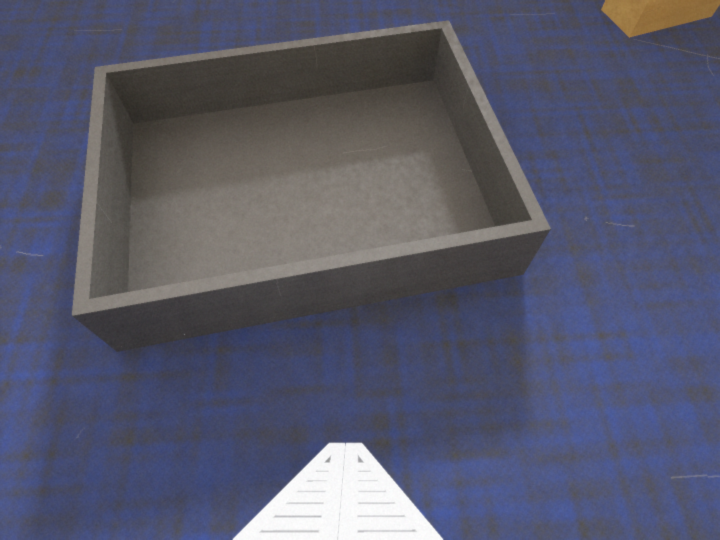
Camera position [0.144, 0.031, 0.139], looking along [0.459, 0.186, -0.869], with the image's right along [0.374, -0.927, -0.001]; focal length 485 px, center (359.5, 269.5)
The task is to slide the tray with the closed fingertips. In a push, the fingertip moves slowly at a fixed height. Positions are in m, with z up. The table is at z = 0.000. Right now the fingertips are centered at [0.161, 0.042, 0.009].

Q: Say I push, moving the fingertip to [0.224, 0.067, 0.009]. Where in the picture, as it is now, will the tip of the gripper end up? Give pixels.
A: [348, 233]

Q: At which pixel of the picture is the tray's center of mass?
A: [303, 176]

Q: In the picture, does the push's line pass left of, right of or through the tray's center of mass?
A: Right of it

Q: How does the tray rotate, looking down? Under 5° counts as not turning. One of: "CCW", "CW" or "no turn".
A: CCW

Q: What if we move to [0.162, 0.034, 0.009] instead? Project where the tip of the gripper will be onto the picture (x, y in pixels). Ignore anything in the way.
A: [376, 465]
